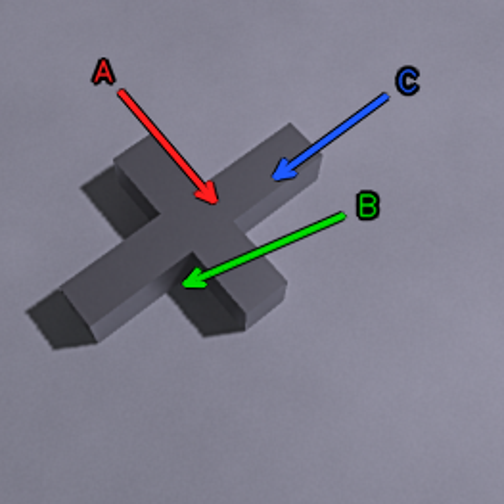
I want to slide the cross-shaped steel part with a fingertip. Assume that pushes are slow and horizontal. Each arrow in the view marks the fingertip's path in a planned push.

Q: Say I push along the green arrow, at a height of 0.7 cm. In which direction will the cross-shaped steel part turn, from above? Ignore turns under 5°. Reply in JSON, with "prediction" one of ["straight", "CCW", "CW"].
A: {"prediction": "CW"}
